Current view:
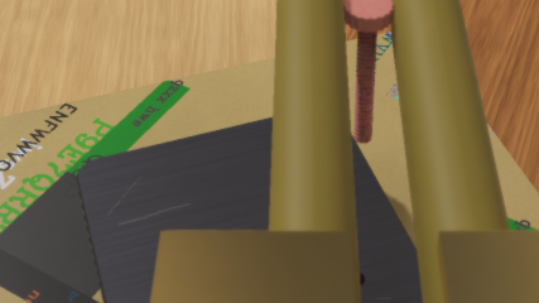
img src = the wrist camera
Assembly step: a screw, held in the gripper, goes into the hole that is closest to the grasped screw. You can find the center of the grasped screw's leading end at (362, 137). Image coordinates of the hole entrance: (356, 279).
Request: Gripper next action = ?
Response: It's lined up and straight, so guide it straight in.
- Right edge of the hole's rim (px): (365, 279)
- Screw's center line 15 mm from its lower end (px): (365, 65)
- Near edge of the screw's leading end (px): (362, 144)
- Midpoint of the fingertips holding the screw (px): (366, 6)
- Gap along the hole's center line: 34.7 mm
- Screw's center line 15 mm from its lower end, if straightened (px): (366, 65)
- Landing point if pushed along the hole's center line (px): (356, 279)
